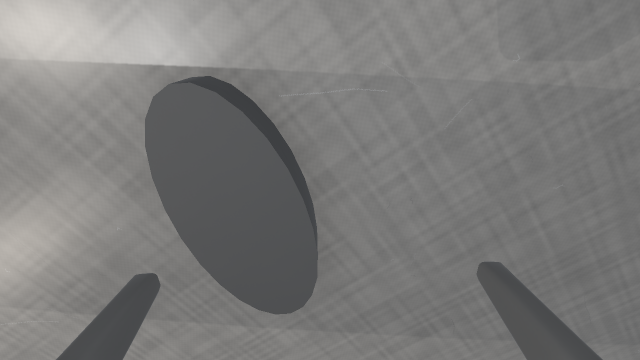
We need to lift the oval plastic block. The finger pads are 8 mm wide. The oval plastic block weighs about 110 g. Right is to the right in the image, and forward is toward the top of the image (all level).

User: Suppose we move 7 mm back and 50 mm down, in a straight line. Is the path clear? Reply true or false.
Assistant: false

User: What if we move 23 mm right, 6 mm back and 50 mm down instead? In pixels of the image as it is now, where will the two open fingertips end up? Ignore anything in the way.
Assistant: (260, 212) and (470, 206)

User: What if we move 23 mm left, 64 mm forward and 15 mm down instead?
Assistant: (42, 54) and (415, 44)

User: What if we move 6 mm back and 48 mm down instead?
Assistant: (209, 215) and (422, 208)

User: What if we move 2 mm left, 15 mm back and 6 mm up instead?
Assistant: (154, 332) and (468, 320)

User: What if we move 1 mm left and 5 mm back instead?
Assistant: (157, 292) and (469, 281)

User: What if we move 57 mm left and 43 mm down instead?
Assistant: (71, 211) and (299, 203)
